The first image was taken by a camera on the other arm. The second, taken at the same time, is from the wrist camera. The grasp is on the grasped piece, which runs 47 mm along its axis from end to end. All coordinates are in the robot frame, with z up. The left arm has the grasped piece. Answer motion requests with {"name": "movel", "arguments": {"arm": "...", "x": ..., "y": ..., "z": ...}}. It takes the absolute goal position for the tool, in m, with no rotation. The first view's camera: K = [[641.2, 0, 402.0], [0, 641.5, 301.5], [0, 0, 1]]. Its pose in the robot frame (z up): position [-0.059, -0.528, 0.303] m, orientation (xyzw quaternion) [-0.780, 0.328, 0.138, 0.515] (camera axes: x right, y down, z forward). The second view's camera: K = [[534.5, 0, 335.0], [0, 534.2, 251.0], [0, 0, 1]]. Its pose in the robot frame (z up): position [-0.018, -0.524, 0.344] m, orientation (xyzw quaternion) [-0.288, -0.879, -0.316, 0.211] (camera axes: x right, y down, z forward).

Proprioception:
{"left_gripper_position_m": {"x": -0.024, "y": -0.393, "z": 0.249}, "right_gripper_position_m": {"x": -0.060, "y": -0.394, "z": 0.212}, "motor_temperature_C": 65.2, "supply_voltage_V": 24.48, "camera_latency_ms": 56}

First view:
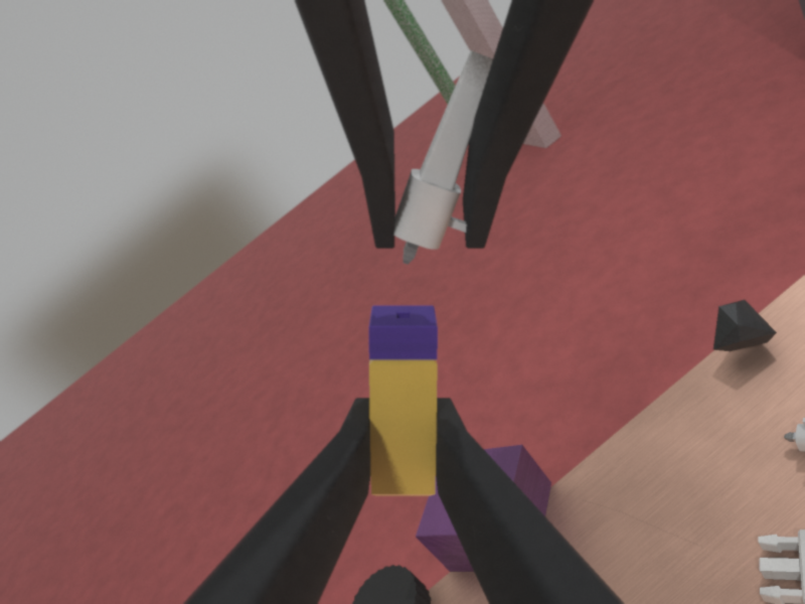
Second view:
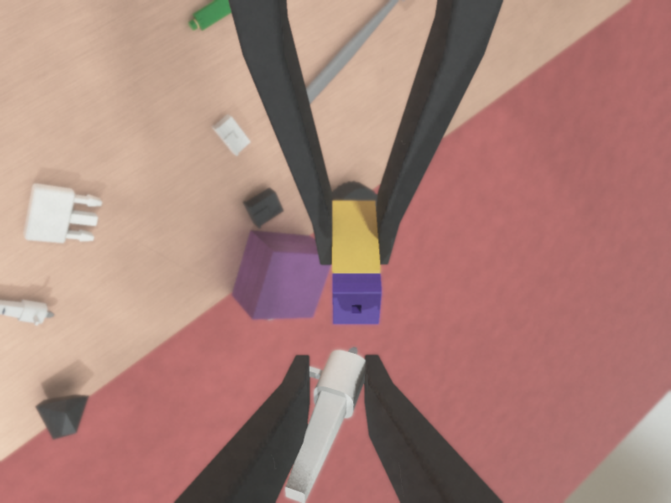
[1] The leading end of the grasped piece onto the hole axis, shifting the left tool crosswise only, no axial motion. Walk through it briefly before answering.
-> Now at {"x": -0.024, "y": -0.393, "z": 0.249}
Move by {"x": -0.002, "y": -0.004, "z": 0.001}
x: -0.024 - 0.002 = -0.026
y: -0.393 - 0.004 = -0.397
z: 0.249 + 0.001 = 0.250
Answer: {"name": "movel", "arguments": {"arm": "left", "x": -0.026, "y": -0.397, "z": 0.250}}
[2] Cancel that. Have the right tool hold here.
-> {"name": "movel", "arguments": {"arm": "right", "x": -0.060, "y": -0.394, "z": 0.212}}
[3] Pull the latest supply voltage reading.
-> 24.48 V
